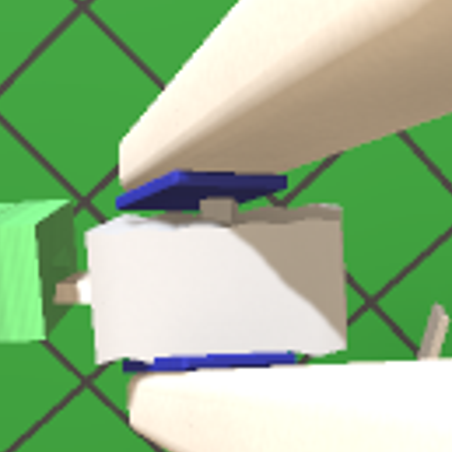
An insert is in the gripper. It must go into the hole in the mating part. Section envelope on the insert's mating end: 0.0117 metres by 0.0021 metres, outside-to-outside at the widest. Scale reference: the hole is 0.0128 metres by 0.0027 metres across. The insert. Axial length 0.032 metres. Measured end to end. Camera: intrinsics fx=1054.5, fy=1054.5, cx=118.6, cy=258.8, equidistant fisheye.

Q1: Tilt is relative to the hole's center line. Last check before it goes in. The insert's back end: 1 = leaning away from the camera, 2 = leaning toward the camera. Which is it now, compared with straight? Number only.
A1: 2

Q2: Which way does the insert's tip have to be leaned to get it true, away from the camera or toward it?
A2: Toward

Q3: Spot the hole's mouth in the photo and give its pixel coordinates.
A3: (59, 263)

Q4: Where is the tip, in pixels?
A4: (66, 286)

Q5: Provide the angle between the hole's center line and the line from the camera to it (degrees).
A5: 78.5

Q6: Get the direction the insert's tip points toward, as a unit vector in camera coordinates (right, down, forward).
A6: [-0.97, 0.05, 0.22]

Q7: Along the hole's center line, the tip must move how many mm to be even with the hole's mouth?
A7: 1 mm

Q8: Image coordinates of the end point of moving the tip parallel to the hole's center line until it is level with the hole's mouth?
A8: (62, 286)

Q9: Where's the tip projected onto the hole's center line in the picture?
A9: (64, 263)

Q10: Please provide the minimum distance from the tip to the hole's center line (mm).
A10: 3
